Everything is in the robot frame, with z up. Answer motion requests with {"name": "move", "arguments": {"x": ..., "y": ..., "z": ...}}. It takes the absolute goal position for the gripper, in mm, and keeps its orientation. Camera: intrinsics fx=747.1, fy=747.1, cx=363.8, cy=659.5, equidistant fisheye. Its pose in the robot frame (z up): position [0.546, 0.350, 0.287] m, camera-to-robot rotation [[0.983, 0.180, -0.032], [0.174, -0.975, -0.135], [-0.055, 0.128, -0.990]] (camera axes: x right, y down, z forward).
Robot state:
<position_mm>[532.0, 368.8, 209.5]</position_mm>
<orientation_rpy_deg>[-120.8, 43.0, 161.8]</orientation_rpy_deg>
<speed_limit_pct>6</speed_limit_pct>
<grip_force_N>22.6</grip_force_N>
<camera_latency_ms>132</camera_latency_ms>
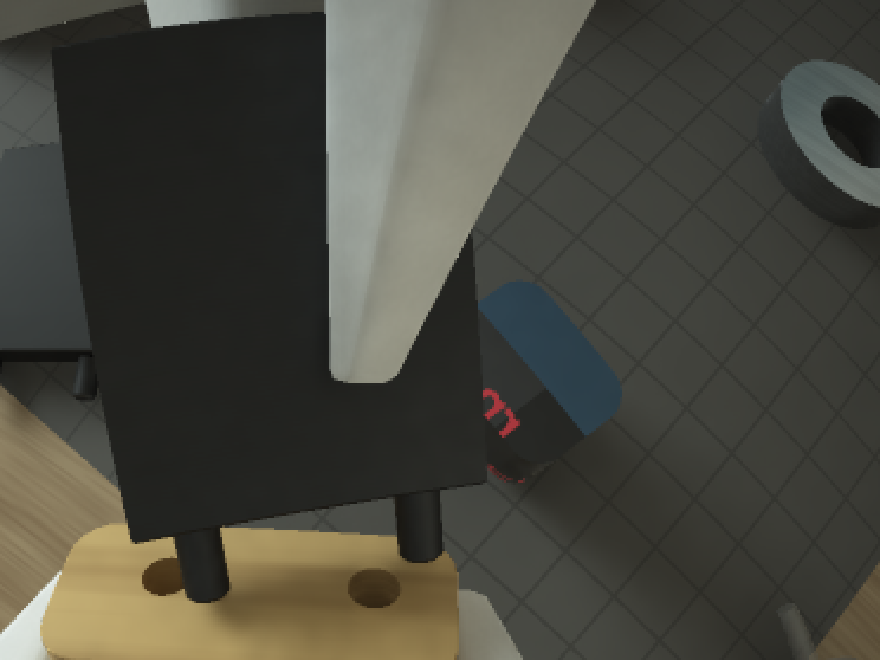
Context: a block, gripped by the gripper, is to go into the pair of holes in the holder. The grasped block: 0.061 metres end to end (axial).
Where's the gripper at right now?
[532.0, 368.8, 209.5]
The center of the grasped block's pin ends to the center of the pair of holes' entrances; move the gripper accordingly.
{"name": "move", "arguments": {"x": 526.2, "y": 367.0, "z": 207.5}}
